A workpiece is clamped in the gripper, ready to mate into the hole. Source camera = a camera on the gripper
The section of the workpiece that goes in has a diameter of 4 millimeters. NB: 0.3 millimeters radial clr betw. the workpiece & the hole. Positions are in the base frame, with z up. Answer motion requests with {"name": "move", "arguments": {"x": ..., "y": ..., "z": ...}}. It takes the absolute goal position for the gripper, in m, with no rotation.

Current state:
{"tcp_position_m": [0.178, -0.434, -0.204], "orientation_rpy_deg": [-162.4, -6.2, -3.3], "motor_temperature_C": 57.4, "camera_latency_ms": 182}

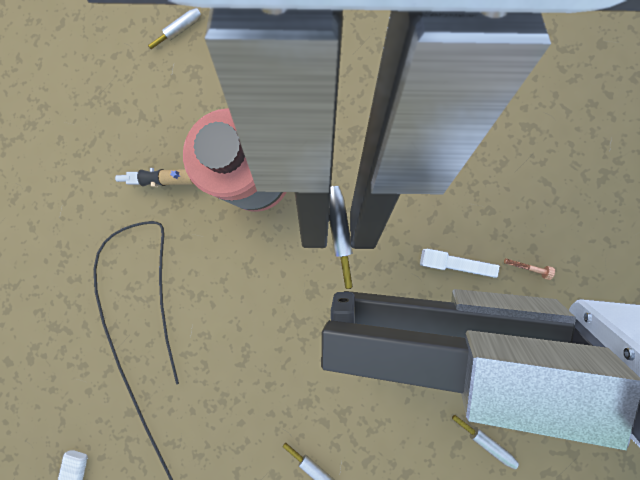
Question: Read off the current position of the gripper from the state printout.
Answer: [0.178, -0.434, -0.204]
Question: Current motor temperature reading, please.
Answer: 57.4 C
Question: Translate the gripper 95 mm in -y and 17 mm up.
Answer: {"name": "move", "arguments": {"x": 0.178, "y": -0.529, "z": -0.187}}
